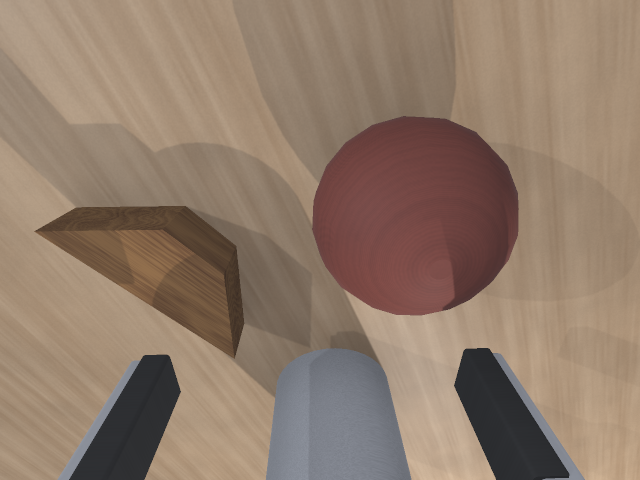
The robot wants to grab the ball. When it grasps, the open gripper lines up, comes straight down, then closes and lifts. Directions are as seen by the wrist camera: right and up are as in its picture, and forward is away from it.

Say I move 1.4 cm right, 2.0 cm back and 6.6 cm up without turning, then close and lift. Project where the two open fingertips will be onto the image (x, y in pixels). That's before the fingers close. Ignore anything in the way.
[191, 190] and [528, 185]

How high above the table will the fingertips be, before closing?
3.7 cm

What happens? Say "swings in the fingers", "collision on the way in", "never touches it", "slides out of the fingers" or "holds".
holds
